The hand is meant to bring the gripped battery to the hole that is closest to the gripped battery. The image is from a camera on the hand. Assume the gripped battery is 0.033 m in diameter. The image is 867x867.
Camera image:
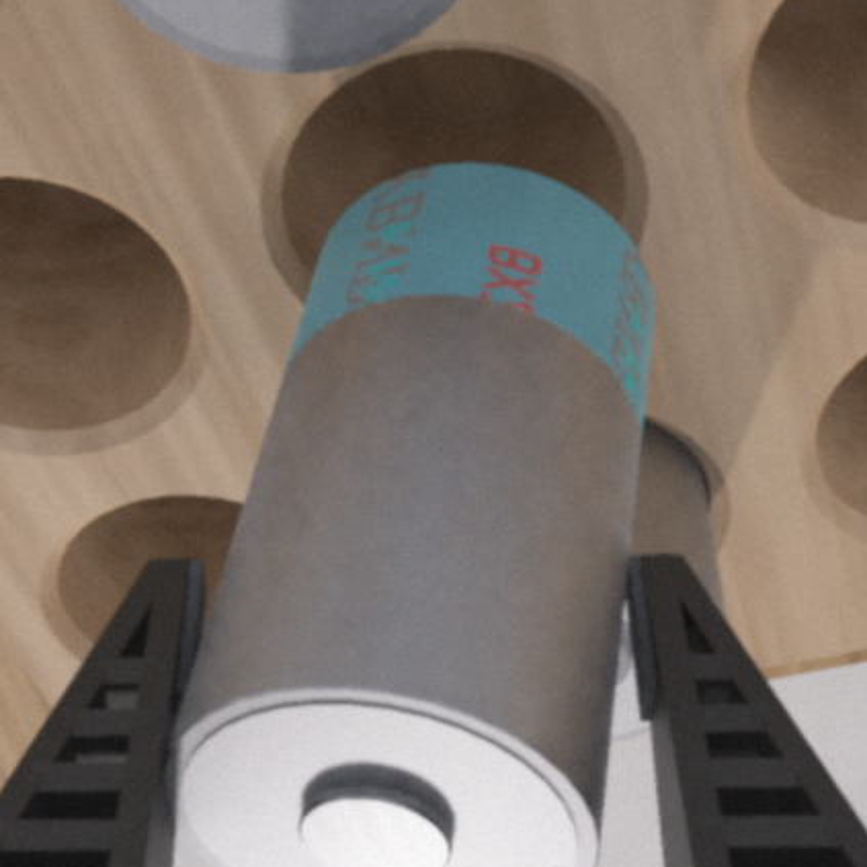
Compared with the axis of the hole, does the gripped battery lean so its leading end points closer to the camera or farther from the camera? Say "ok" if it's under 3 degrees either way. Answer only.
ok
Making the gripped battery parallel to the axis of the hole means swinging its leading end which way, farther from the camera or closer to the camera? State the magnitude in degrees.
0.5 degrees farther
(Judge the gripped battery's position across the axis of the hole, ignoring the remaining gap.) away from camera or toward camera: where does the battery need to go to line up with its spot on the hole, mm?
toward camera, 5.2 mm
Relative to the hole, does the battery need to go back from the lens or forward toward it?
Forward toward the lens, 5.2 mm.
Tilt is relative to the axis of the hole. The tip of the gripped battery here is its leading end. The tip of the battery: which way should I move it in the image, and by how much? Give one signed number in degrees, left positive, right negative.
9.4°
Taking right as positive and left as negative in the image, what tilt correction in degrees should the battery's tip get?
-9.4°
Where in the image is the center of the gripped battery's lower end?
(483, 302)
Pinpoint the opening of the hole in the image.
(453, 213)
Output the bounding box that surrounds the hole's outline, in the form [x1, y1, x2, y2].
[280, 60, 627, 345]
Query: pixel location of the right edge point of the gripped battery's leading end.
(654, 311)
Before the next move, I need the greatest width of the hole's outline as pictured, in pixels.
347
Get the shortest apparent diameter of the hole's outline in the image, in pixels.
284
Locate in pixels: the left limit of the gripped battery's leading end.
(318, 293)
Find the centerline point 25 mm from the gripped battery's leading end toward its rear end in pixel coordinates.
(446, 484)
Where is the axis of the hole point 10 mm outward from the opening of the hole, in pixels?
(455, 276)
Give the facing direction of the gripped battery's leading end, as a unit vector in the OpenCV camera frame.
[0.17, -0.73, 0.67]
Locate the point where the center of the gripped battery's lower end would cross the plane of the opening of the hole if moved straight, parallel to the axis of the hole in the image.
(481, 254)
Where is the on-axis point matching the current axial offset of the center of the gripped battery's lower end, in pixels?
(455, 261)
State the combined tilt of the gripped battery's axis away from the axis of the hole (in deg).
9.4
